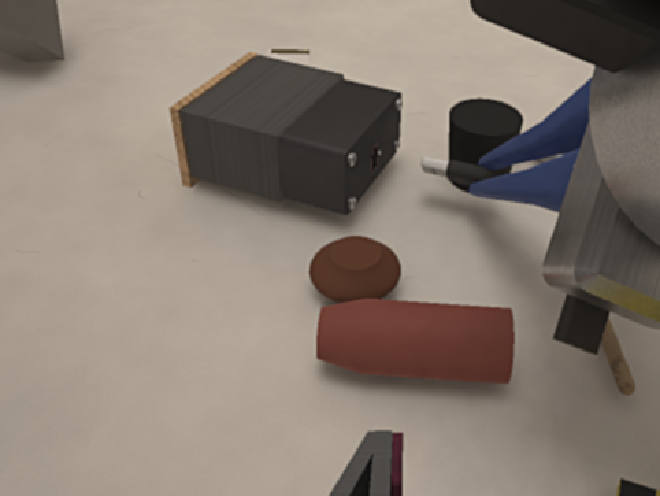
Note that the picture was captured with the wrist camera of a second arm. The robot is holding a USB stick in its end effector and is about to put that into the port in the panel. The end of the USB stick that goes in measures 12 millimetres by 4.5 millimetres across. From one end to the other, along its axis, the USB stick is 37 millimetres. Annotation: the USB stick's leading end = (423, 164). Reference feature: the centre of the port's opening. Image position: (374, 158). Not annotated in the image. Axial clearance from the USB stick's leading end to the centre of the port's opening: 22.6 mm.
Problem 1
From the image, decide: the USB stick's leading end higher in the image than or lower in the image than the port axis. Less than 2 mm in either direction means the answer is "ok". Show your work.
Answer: Tip at (423, 164), port at (374, 158)
Gap along the axis ≈ 22.6 mm
Pushed straight in, it lands at (378, 152)
Its miss has a component of 6.5 px toward the top of the picture
Scale that way ≈ 2.15 px/mm
Offset = 6.5 / 2.15 = 3.0 mm
=> Higher
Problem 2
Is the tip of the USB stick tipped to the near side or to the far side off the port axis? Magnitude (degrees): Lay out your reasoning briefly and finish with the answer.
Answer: If it were straight, the USB stick would be seen about 75° from end-on
It's seen about 80° from end-on
Its back end leans 80 - 75 = 5° to the far side, so its tip points to the near side
=> Near side, 5 degrees
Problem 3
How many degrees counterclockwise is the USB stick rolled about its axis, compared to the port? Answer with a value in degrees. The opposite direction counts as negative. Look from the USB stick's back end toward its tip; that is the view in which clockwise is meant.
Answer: 40
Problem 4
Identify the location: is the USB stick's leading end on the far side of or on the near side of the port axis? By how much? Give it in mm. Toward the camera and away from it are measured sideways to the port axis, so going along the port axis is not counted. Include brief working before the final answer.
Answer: Tip at (423, 164), port at (374, 158)
Gap along the axis ≈ 22.6 mm
Pushed straight in, it lands at (378, 152)
Its miss has a component of 2.1 px to the far side
Scale that way ≈ 0.7 px/mm
Offset = 2.1 / 0.7 = 3.0 mm
=> Far side, 3.0 mm
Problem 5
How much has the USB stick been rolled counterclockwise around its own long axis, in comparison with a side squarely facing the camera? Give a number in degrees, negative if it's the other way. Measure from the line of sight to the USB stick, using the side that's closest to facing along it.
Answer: -15
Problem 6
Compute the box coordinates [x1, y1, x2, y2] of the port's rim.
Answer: [372, 144, 377, 171]
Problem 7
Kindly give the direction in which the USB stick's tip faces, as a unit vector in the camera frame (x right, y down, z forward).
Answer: [-0.96, -0.23, 0.19]
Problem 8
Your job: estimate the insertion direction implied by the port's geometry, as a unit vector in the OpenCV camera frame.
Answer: [-0.93, -0.25, 0.26]
